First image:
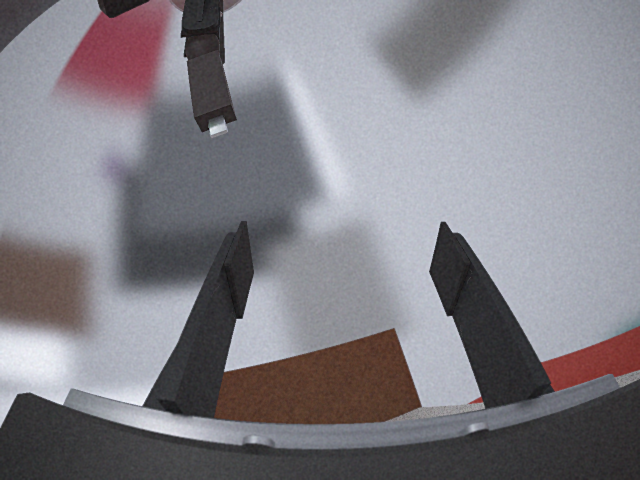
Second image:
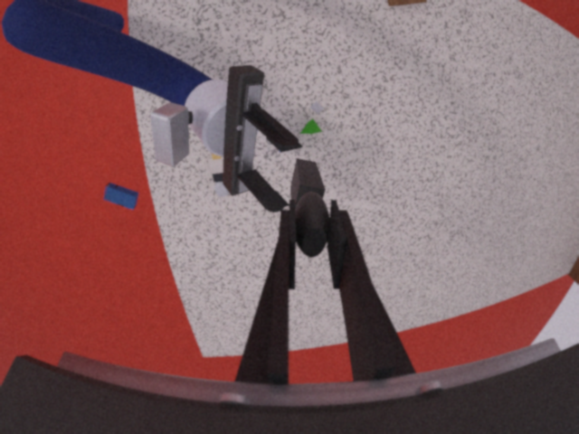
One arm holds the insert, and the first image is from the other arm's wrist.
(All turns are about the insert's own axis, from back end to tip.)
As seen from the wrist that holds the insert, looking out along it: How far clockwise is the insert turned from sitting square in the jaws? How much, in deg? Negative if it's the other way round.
11

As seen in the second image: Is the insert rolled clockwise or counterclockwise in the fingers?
clockwise
